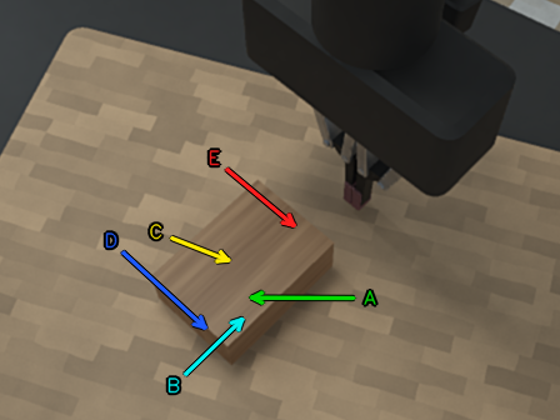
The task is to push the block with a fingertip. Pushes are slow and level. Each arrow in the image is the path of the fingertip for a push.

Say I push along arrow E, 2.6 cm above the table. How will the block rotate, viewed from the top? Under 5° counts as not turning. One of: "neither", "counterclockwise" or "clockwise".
clockwise
